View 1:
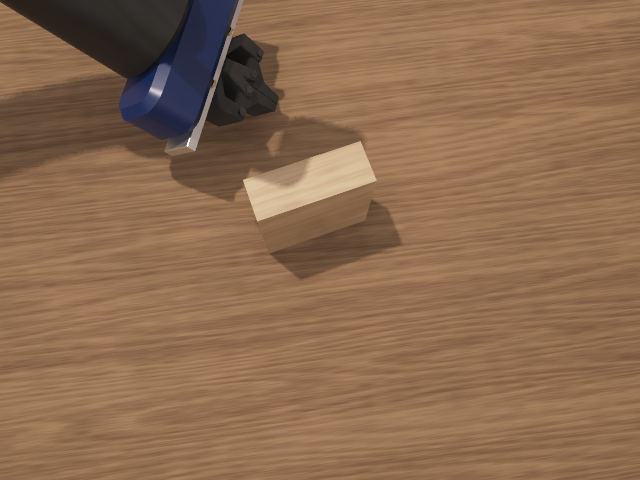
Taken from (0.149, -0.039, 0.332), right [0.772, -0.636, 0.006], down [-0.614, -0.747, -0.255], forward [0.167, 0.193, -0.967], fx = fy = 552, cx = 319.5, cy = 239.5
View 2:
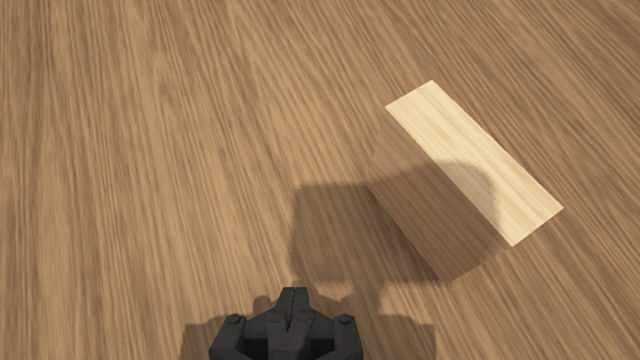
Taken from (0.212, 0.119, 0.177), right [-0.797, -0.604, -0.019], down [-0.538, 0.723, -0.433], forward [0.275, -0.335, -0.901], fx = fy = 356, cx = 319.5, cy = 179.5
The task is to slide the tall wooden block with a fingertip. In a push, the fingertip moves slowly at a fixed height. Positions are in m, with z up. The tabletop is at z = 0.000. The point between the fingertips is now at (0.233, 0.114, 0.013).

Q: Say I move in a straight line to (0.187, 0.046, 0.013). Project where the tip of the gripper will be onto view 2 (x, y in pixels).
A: (464, 247)

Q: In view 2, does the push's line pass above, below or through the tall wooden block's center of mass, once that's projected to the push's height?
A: Below it

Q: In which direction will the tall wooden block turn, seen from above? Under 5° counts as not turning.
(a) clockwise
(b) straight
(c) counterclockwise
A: c

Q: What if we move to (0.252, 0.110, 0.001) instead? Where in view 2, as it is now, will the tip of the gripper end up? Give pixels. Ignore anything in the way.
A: (273, 278)
